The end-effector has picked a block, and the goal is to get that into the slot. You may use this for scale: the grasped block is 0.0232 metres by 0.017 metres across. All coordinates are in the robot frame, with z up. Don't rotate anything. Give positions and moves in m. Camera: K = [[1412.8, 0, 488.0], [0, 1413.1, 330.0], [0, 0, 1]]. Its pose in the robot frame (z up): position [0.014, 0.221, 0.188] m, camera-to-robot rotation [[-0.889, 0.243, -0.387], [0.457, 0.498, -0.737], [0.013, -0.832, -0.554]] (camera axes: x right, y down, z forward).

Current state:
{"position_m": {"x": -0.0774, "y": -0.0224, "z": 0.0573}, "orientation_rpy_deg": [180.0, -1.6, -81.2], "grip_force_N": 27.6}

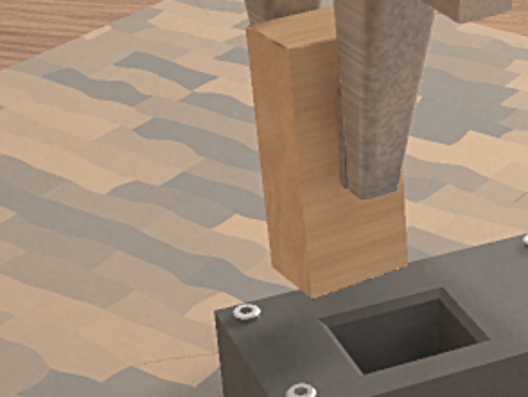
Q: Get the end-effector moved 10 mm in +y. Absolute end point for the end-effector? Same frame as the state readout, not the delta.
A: {"x": -0.0774, "y": -0.0124, "z": 0.0573}
